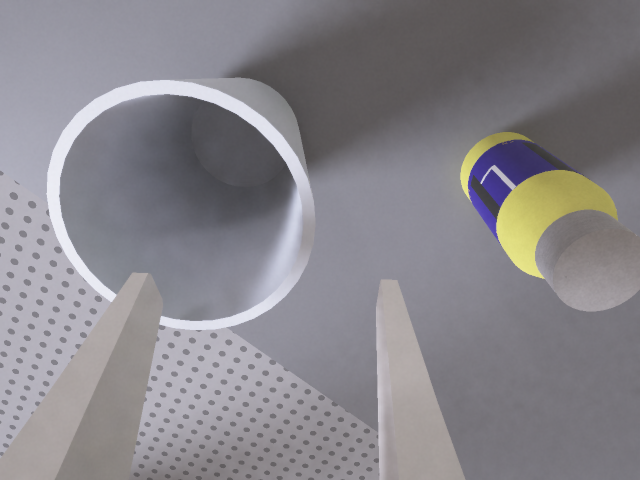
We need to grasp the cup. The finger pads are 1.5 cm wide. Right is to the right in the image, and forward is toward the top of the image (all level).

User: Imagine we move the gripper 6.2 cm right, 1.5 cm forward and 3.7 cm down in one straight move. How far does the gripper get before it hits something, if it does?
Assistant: About 4.0 cm

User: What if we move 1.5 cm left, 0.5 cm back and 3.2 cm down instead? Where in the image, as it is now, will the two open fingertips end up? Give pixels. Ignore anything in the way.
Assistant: (147, 252) and (326, 256)

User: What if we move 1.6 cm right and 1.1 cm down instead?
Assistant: (221, 268) and (429, 274)

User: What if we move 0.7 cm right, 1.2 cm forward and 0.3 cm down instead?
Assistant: (181, 245) and (407, 250)

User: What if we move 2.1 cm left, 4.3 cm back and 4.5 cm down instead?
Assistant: (158, 322) and (311, 327)

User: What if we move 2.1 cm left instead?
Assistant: (80, 285) and (299, 291)

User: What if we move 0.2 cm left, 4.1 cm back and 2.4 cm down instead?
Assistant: (190, 352) and (361, 357)
